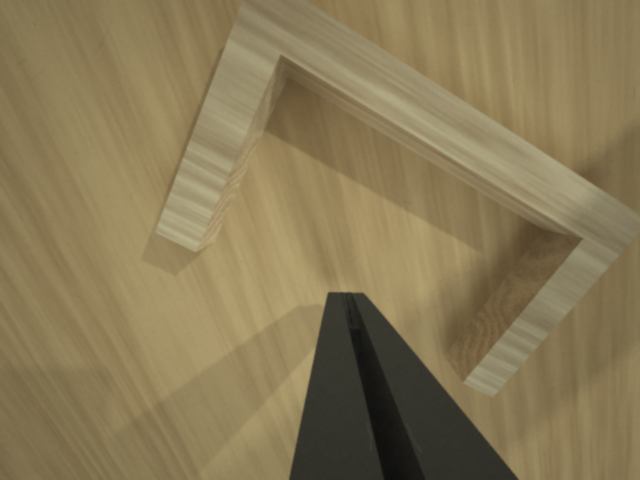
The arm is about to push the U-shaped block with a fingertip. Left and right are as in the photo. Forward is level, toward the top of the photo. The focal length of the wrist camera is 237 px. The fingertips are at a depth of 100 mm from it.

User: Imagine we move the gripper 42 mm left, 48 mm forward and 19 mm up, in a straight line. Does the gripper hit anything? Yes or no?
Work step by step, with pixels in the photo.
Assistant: Path of the gripper's tip: [344, 305] to [214, 191]
Height above the table: 11 mm to 30 mm
Nothing is in the way.
Answer: No
